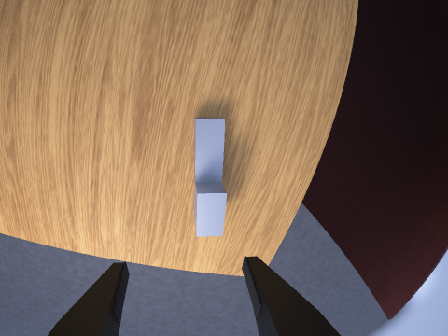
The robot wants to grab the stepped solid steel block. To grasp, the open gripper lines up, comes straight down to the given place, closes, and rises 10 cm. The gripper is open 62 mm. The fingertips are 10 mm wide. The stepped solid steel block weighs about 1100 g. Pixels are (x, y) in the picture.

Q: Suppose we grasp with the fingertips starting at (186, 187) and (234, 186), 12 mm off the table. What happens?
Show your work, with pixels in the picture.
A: Way in: clear.
The fingers overlap it by 37 mm from their tips.
Width at the pads: 32 mm
Once gripped, the pads press on it head-on.
Weight: about 1100 g
Center of mass: (208, 188), 2 mm horizontally from the middle of where it's gripped
The pads can hold that.
Answer: It's held firmly, and lifts cleanly.
